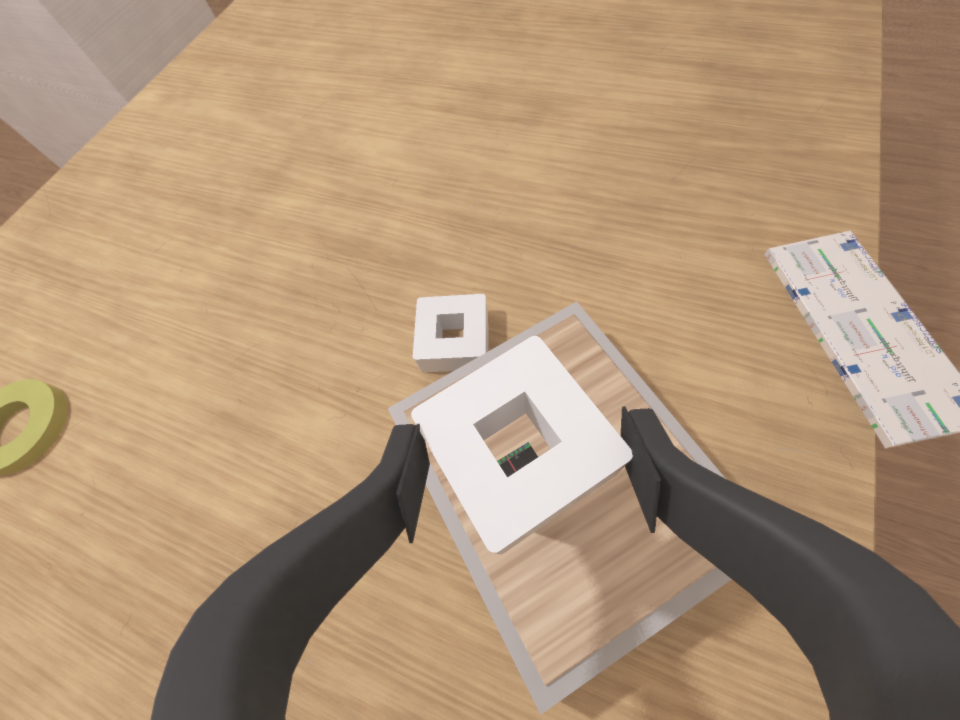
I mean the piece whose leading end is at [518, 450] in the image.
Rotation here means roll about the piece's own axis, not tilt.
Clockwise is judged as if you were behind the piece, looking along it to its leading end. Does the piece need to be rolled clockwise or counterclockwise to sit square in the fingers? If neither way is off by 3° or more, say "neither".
Clockwise
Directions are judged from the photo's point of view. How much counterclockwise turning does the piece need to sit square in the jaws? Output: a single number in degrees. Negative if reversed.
-30
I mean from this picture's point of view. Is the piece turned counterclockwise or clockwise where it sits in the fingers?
Counterclockwise
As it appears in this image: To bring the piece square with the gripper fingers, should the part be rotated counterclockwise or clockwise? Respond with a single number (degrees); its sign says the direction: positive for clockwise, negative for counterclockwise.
30
